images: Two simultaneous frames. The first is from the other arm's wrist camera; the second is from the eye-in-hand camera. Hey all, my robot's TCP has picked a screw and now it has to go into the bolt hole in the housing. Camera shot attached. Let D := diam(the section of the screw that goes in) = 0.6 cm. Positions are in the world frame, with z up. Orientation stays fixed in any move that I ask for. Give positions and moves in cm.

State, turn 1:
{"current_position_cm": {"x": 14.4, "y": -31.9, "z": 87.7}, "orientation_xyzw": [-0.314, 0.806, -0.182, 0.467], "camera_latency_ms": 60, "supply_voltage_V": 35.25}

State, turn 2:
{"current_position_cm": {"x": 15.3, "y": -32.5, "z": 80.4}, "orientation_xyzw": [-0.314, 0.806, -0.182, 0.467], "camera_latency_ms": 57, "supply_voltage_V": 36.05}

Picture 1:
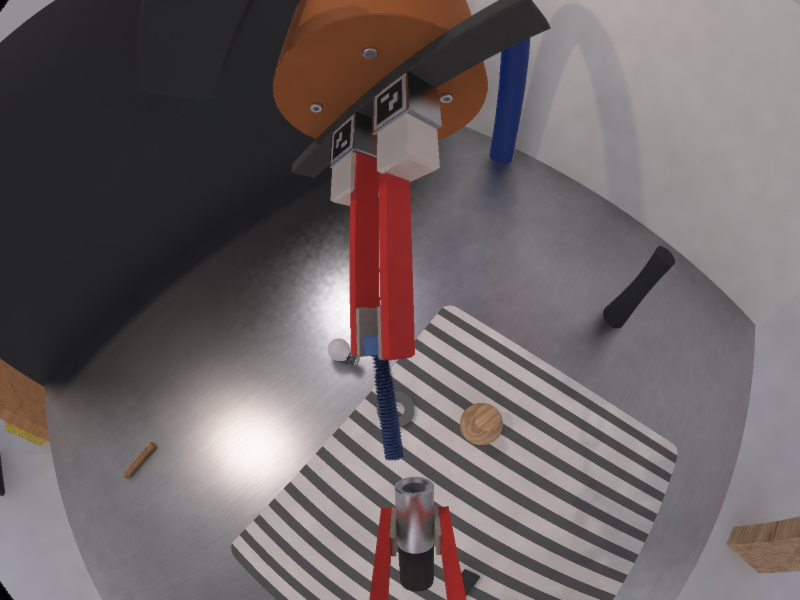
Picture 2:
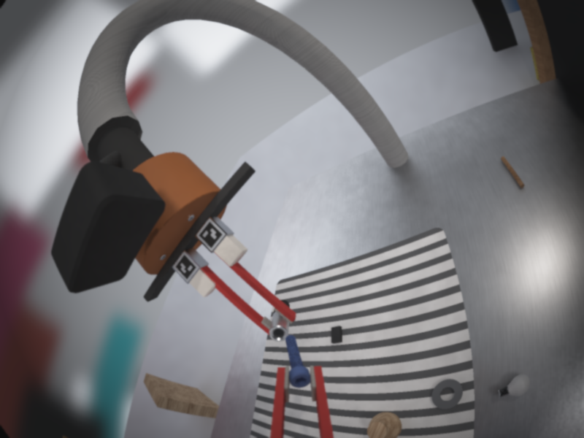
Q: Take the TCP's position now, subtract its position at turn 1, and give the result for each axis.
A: {"x": 0.9, "y": -0.6, "z": -7.3}
